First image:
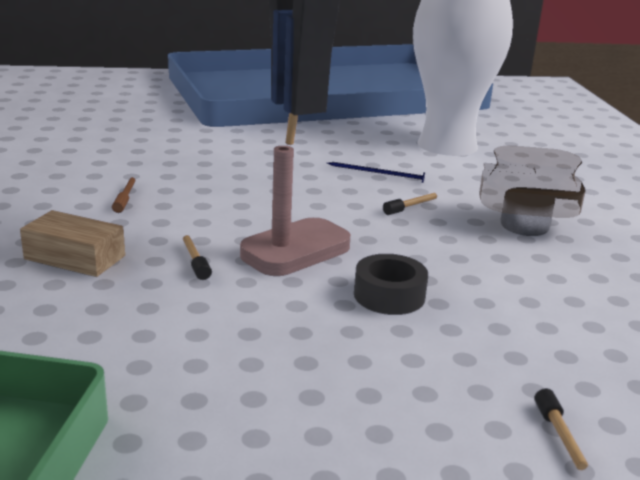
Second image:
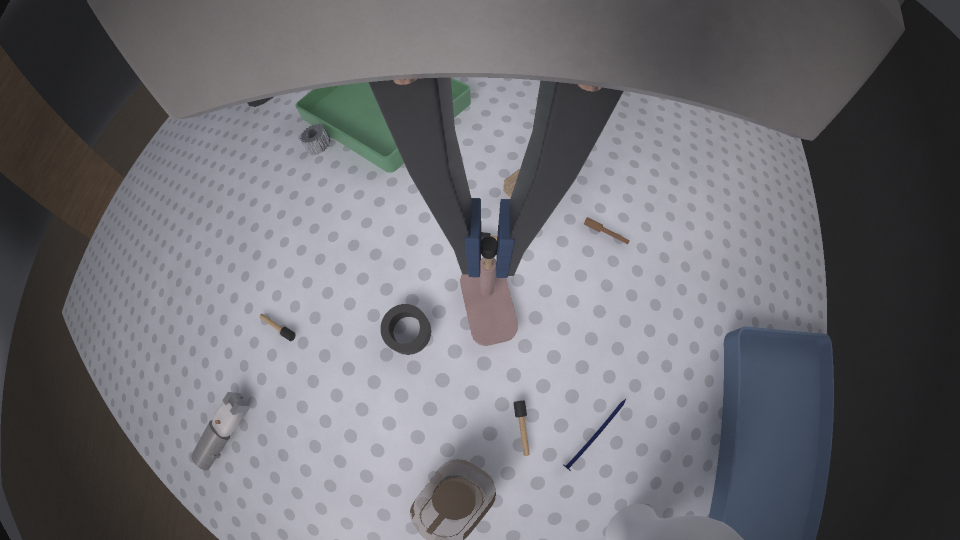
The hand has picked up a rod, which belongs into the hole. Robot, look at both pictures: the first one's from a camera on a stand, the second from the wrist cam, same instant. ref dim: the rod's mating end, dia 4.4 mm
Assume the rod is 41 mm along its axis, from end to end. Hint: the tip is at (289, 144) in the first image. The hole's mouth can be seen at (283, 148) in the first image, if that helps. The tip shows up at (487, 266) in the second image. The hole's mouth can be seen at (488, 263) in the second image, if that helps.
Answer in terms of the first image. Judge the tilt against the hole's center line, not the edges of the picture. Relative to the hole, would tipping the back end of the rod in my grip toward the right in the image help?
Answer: No
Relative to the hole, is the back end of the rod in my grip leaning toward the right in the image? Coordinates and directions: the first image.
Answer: Yes
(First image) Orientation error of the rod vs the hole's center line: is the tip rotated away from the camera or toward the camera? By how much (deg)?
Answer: toward, 3°
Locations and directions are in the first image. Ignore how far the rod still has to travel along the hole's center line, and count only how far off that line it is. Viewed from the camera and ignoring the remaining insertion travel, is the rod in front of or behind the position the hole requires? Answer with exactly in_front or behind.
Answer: behind
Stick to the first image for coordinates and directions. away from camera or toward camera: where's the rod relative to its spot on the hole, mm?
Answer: away from camera, 1.1 mm
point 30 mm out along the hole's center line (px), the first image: (285, 90)
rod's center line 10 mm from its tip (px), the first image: (292, 124)
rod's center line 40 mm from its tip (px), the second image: (489, 244)
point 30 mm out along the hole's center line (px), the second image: (489, 241)
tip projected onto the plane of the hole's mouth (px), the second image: (487, 267)
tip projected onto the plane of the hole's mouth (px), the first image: (289, 148)
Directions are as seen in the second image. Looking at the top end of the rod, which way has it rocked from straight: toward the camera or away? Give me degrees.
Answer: Toward the camera, 7°
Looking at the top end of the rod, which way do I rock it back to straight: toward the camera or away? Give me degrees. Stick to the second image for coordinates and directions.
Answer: Away from the camera, 7°
